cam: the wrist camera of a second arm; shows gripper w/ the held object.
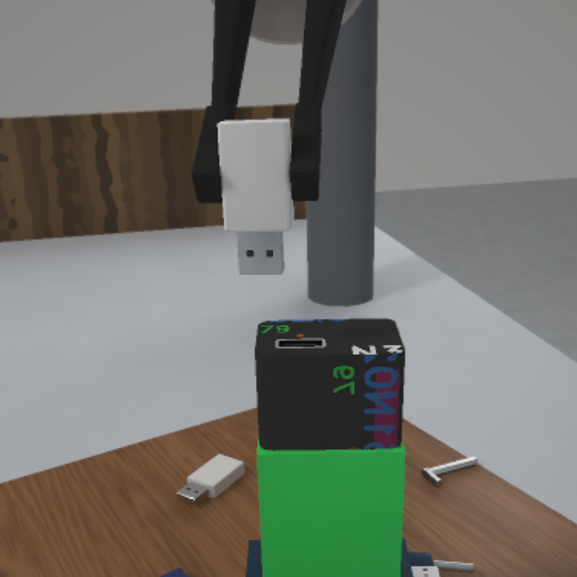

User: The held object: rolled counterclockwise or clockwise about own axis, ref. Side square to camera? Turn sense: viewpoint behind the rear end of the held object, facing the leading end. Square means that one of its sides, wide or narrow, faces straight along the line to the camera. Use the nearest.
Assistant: clockwise
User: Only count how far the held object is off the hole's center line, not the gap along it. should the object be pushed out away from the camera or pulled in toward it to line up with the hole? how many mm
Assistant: pushed out away from the camera, 3.5 mm
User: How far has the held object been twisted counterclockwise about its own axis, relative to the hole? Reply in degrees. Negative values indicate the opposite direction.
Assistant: -4
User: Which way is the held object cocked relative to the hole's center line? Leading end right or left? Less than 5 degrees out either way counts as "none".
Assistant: none
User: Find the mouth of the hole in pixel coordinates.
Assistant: [300, 343]
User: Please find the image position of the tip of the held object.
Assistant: [262, 271]
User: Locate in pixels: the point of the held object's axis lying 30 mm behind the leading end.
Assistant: [255, 159]
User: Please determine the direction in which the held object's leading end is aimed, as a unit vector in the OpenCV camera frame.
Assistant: [0.04, 0.92, 0.39]
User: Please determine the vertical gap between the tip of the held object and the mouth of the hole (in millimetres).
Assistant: 23.0 mm
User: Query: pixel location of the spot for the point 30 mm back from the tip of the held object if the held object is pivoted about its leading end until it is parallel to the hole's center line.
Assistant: [257, 158]
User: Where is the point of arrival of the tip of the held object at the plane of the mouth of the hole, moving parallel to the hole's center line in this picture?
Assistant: [265, 349]
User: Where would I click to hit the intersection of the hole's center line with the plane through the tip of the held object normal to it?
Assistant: [299, 266]
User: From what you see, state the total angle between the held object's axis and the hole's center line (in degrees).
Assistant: 1 degree
